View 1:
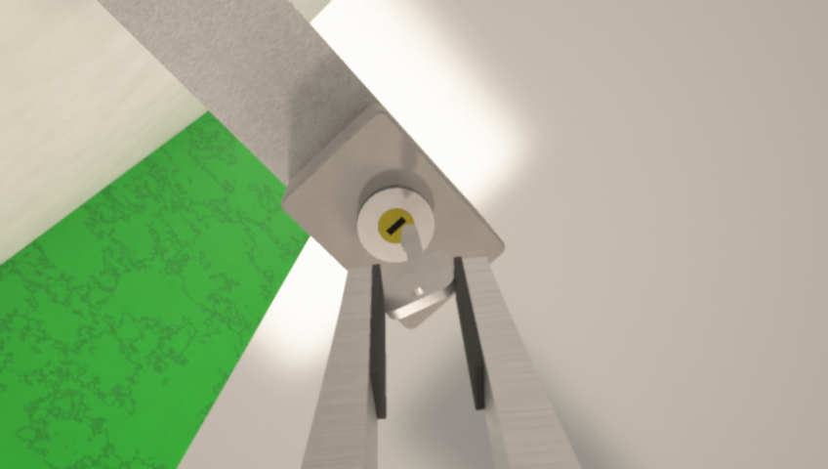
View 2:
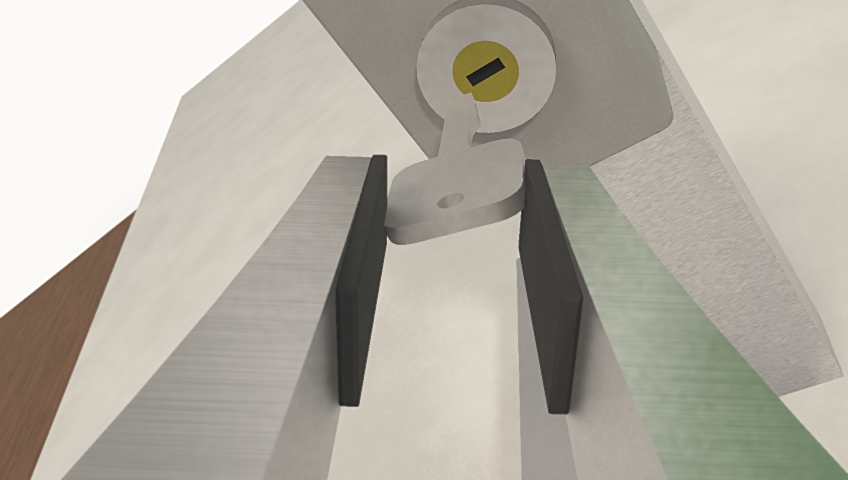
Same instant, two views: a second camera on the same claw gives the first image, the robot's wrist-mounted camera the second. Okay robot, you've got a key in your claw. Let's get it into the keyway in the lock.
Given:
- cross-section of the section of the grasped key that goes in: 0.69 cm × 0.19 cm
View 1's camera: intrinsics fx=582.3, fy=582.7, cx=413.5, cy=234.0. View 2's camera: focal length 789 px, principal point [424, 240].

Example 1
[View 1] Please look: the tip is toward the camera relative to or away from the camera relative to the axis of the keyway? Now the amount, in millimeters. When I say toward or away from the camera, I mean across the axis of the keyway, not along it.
Toward, 1.0 mm

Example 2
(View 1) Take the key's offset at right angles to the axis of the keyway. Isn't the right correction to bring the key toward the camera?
No

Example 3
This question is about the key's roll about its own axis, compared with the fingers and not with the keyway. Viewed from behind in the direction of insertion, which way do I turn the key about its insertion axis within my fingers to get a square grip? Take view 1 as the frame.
Clockwise

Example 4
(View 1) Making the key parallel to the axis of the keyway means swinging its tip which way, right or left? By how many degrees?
Left, 3°

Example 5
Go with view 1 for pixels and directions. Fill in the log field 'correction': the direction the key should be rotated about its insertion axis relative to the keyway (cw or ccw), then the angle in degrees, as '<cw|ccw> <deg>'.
ccw 16

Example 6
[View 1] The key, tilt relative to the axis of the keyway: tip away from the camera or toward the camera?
Toward

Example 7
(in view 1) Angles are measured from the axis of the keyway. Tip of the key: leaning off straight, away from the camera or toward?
Toward
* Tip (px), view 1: [406, 227]
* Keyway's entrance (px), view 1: [396, 226]
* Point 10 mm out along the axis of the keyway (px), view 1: [398, 234]
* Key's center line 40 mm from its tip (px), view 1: [419, 288]
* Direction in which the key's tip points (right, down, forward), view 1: [-0.10, -0.42, 0.90]
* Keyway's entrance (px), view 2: [485, 72]
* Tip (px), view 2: [467, 98]
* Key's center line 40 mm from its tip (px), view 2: [455, 198]
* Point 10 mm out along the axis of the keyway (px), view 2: [482, 96]
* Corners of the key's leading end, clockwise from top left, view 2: [460, 95], [471, 92], [474, 101], [463, 104]
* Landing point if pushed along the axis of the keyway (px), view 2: [470, 78]
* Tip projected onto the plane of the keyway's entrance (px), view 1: [403, 220]
